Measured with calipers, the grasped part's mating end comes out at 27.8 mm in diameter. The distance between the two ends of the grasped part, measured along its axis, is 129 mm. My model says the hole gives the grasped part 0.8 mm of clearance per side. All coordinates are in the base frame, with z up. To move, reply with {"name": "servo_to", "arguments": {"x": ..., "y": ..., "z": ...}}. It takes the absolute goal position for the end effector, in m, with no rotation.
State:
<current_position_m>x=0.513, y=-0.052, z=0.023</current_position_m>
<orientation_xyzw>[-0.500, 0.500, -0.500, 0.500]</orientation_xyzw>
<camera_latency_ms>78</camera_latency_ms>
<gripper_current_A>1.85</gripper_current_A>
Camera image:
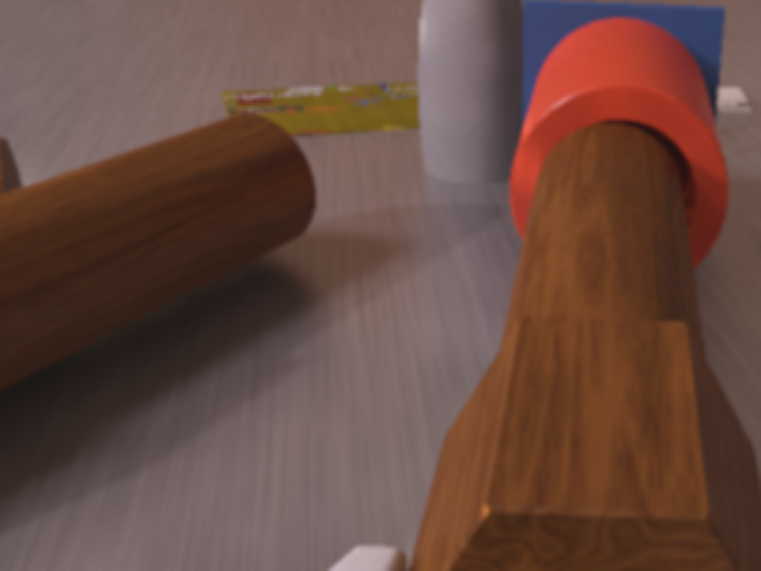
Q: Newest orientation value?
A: [-0.500, 0.500, -0.500, 0.500]
